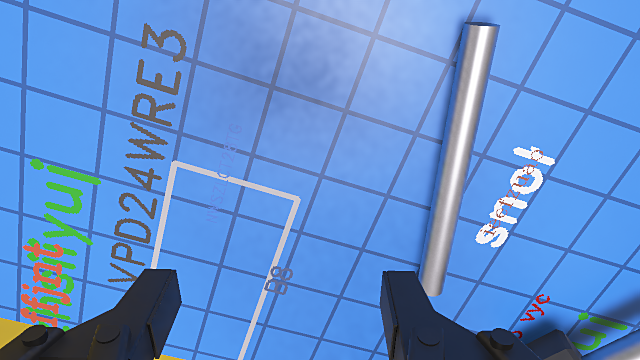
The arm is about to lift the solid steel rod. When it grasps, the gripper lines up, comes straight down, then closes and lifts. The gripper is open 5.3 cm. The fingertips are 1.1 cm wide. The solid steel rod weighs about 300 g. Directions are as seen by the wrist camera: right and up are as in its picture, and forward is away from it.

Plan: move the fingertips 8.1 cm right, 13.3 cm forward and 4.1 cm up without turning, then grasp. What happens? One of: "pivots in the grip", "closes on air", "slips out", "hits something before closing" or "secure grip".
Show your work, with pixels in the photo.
Open fingertips: (397, 156) and (490, 157)
Their height above the table: 0.8 cm
Way in: clear.
The fingers overlap it by 0.9 cm from their tips.
Width at the pads: 1.7 cm
Once gripped, the pads press on it head-on.
Weight: about 300 g
Center of mass: (451, 175), 1.2 cm horizontally from the middle of where it's gripped
The pads can hold that.
Answer: secure grip

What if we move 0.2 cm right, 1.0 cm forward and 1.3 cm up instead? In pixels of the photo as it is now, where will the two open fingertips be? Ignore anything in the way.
(196, 232) and (381, 233)

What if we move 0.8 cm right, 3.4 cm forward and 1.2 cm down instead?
(235, 298) and (391, 299)

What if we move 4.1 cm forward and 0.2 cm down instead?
(216, 263) and (364, 264)
